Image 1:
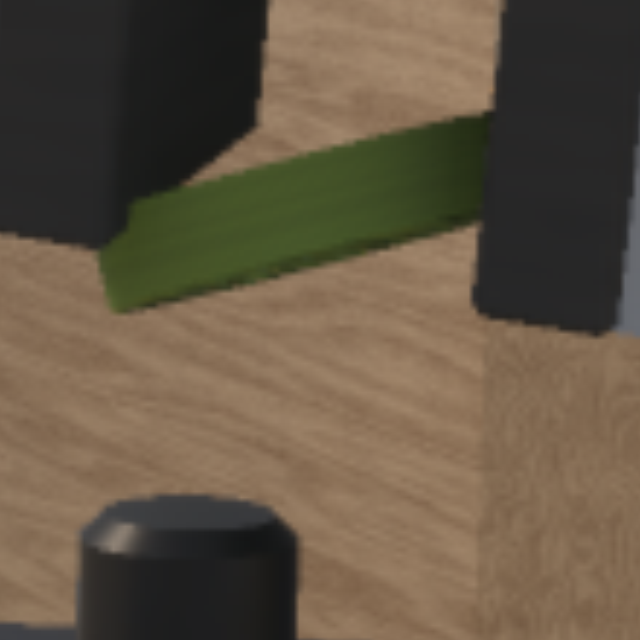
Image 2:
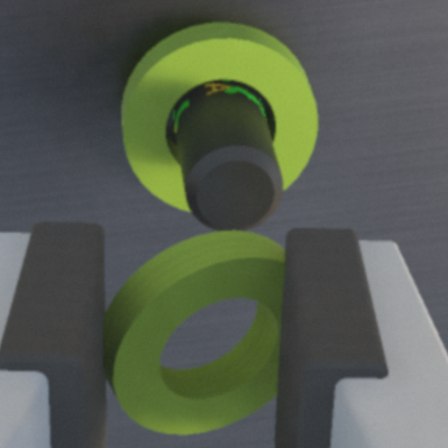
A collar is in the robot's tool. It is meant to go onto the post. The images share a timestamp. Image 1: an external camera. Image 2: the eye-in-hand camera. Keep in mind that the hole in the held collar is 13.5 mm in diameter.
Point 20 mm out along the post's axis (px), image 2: (258, 295)

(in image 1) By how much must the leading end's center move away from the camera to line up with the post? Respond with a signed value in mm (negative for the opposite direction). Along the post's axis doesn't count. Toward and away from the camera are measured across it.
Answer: -6.7

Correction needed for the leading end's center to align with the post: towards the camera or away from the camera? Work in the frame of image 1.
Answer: Towards

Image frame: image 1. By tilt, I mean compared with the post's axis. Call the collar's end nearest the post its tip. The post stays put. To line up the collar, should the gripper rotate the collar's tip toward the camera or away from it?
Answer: Rotate the tip 10.7° away from the camera.

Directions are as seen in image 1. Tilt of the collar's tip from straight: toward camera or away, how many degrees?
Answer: Toward, 10.7°
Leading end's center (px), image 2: (200, 320)
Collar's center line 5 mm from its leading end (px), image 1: (310, 163)
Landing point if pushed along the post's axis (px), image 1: (327, 488)
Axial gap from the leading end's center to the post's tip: 12.0 mm
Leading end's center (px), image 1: (334, 257)
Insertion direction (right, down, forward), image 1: [-0.04, 0.99, 0.10]
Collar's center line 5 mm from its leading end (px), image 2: (219, 349)

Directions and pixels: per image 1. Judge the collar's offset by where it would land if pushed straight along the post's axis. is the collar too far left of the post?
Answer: no

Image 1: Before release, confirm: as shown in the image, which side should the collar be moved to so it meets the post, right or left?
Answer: Left
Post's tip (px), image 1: (189, 512)
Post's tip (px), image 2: (235, 195)

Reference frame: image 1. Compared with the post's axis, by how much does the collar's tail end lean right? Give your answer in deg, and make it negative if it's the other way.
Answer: -16.0
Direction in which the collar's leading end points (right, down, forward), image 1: [0.25, 0.97, -0.07]
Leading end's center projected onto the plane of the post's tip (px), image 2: (190, 260)
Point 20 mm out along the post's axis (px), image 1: (201, 117)
